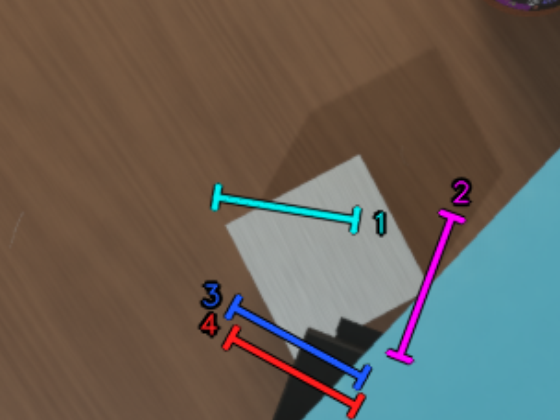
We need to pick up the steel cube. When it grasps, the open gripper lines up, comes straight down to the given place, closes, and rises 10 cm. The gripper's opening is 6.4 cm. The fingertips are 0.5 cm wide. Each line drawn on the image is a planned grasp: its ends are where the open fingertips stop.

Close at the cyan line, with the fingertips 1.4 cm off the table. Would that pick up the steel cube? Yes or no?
No
